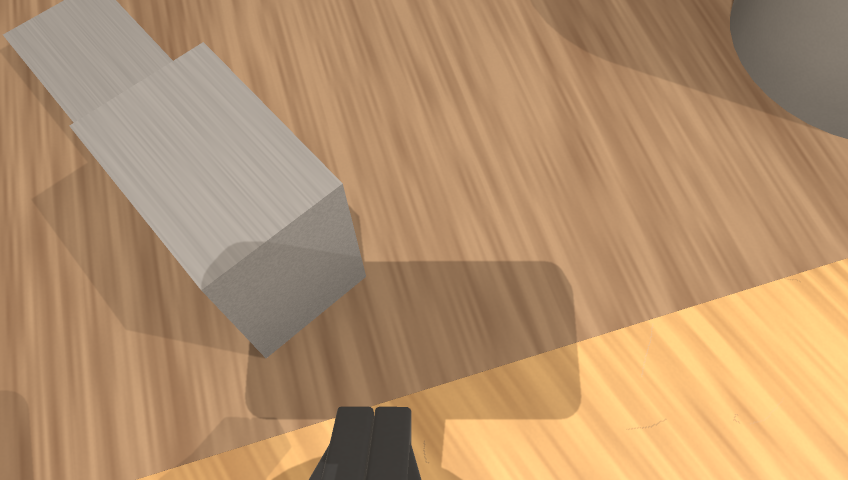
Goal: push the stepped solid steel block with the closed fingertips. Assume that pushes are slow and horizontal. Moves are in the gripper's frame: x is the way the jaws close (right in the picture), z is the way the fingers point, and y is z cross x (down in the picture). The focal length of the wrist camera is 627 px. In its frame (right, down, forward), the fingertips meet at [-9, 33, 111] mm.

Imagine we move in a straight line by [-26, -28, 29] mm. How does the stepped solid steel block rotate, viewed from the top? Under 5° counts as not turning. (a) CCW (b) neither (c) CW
b

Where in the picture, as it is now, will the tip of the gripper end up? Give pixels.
[258, 224]
